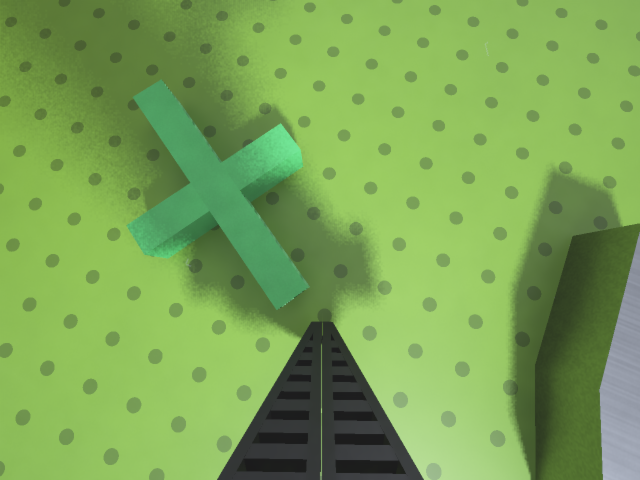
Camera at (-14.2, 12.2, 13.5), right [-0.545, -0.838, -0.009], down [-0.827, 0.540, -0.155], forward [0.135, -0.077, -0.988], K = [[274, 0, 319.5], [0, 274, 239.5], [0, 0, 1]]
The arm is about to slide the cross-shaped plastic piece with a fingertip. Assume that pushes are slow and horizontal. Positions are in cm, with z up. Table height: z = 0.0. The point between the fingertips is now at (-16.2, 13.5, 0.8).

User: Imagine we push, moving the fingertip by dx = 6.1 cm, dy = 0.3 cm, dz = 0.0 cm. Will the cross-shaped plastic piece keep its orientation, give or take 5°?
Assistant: Yes.
